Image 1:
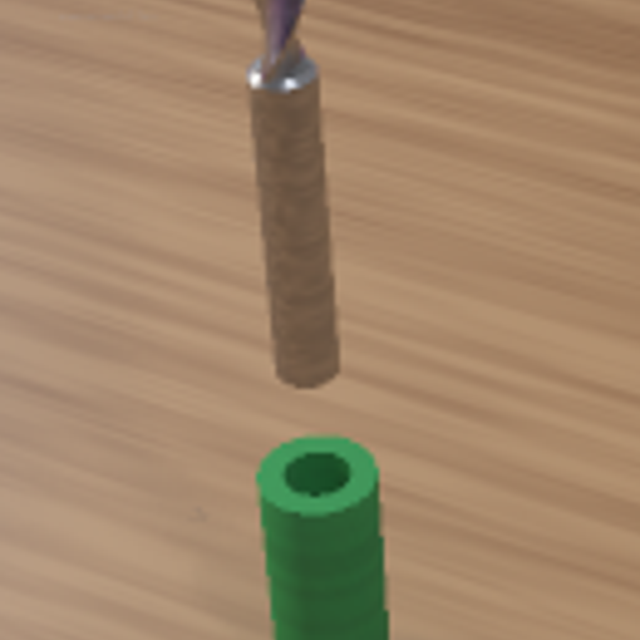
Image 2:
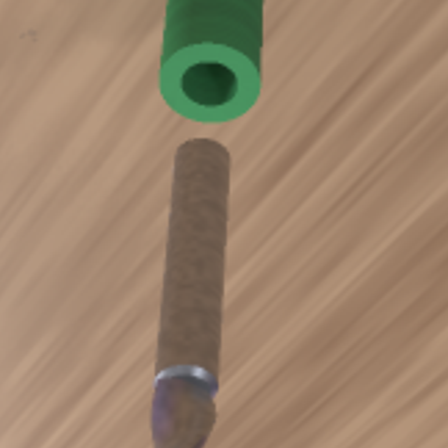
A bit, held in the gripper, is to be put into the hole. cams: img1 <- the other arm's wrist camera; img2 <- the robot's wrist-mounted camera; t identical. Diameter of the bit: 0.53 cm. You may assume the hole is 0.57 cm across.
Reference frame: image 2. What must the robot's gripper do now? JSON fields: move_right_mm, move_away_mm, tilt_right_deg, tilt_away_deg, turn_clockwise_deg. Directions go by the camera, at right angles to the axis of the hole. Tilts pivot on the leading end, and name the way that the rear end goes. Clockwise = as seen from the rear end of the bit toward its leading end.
{"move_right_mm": 0.2, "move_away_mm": 0.0, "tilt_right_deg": 0, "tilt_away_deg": 0, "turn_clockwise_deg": 0}
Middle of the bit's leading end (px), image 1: (308, 373)
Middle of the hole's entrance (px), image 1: (317, 473)
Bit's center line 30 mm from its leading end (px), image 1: (280, 47)
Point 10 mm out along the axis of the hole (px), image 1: (308, 379)
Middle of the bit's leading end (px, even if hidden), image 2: (202, 155)
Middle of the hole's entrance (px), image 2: (209, 84)
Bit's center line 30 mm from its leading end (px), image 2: (184, 405)
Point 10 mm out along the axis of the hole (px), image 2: (205, 151)
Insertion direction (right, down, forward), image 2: [0.01, -0.73, 0.68]
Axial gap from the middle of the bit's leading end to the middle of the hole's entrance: 10.5 mm
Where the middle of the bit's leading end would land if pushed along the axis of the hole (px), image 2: (207, 84)
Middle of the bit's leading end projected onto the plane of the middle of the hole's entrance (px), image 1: (317, 472)
